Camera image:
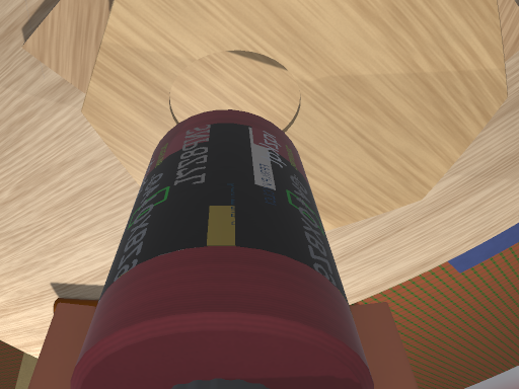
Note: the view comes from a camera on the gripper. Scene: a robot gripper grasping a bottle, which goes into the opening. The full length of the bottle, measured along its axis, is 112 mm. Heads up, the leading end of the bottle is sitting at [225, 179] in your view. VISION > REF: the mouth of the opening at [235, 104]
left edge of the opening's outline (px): [169, 104]
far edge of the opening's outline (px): [235, 150]
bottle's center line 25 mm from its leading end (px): [225, 216]
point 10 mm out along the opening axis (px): [235, 120]
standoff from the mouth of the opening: 46.8 mm

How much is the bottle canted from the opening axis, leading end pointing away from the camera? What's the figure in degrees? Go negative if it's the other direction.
+23

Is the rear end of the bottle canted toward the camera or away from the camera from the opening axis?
toward

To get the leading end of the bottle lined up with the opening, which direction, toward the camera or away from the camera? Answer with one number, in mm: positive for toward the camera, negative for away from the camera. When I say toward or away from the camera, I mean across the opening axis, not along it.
-5.7

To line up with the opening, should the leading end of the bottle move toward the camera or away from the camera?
away
